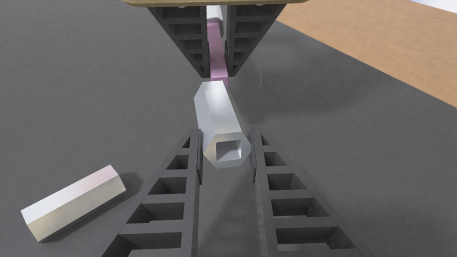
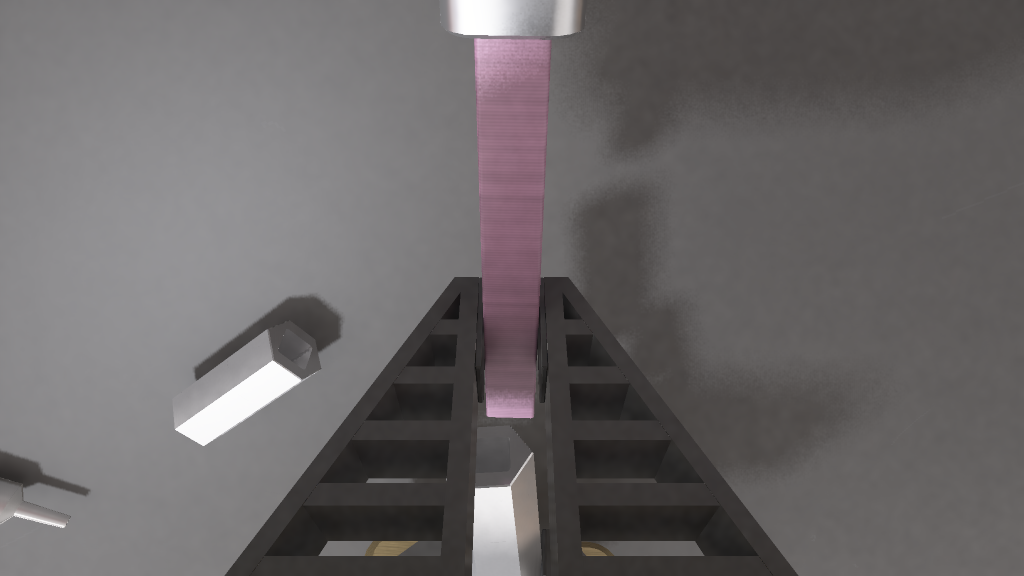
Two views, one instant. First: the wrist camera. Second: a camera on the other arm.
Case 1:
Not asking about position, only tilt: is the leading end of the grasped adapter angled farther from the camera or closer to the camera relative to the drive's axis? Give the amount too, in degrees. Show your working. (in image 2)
Leading end at (487, 454)
30 mm back along its center line: (499, 540)
If it were straight, that would be at (489, 525)
The difference has a component of 16.0 px closer to the camera
At about 3.87 px/mm, that's 16.0 / 3.87 = 4.1 mm
Its rear end leans asin(4.1 / 30) = 8° that way, so its leading end points farther from the camera
Final answer: Farther, 8°
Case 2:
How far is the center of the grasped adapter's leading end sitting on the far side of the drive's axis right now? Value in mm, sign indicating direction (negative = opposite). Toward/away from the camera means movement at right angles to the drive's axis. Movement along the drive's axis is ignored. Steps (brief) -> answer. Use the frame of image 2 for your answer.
Image 2: leading end at (487, 454), drive at (510, 400)
Image 1: leading end at (212, 96), drive at (220, 83)
Let g be the gap along the axis, d the offset away from image 2's camera, and s the offset to the right in image 2
s ≈ -5.1 mm
In image 2 it looks 11.6 mm out along the axis: 0.64 g - 0.77 d - 0.02 s = 11.6
In image 1 it looks 6.0 mm out along the axis: 0.56 g + 0.82 d + 0.11 s = 6.0
Solving: g = 15.1 mm, d = -2.3 mm
Final answer: -2.3
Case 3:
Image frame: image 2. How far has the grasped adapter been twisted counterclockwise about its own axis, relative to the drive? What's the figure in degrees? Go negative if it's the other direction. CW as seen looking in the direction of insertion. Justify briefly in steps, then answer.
Across its leading end, its midline runs from (444, 457) to (530, 452)
Matched to the drive, that would run from (444, 455) to (530, 453)
So it's rolled about 2° clockwise
Final answer: -2
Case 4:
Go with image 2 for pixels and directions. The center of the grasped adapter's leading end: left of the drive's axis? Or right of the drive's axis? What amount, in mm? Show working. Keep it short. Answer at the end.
Leading end at (487, 454), drive at (510, 400)
Gap along the axis ≈ 15.1 mm
Pushed straight on, it lands at (486, 410)
Its miss has a component of 25.0 px left
Scale that way ≈ 4.93 px/mm
Offset = 25.0 / 4.93 = 5.1 mm
Final answer: Left, 5.1 mm
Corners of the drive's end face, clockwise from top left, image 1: (212, 77), (227, 76), (227, 89), (213, 90)
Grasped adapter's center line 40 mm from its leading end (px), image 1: (226, 143)
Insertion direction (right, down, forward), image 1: [-0.10, -0.68, 0.73]
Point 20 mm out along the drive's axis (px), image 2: (510, 458)
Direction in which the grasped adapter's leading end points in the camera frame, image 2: [-0.07, -0.85, -0.53]
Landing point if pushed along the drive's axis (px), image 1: (211, 80)
